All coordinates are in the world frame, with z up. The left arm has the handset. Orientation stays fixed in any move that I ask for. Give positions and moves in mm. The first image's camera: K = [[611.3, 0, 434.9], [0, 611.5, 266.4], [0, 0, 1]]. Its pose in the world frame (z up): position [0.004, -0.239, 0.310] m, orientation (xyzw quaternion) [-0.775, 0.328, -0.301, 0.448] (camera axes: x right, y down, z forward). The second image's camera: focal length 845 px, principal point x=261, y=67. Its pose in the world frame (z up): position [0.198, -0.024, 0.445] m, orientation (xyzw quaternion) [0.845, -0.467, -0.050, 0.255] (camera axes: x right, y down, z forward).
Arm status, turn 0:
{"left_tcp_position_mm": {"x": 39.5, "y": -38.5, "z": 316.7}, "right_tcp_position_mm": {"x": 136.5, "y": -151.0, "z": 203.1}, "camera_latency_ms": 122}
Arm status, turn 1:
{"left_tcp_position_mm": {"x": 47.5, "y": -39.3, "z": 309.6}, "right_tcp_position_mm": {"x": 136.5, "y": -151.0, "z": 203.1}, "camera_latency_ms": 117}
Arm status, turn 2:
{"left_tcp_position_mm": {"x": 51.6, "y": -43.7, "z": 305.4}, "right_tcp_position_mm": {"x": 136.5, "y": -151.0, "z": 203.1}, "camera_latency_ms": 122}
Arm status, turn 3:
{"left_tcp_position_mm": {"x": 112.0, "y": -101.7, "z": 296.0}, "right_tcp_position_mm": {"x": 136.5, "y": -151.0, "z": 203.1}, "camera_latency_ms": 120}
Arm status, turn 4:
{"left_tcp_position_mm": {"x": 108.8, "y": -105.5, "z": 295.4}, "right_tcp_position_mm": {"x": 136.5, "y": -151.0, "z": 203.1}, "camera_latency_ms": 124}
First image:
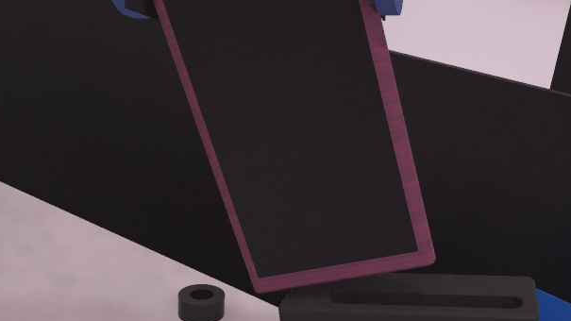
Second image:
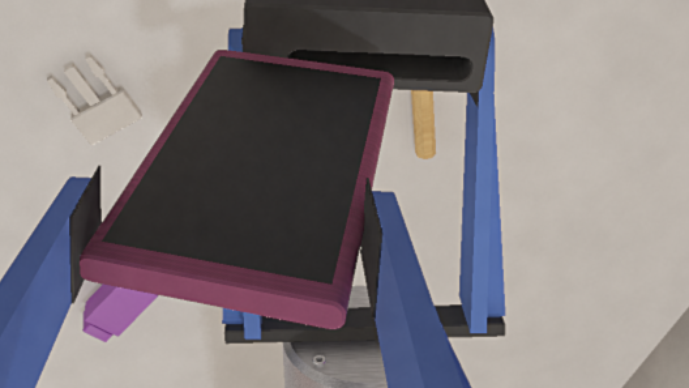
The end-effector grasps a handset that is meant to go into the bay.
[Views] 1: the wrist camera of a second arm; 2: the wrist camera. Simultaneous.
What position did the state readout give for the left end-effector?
{"x": 108.8, "y": -105.5, "z": 295.4}

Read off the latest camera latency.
124 ms

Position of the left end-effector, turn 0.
{"x": 39.5, "y": -38.5, "z": 316.7}
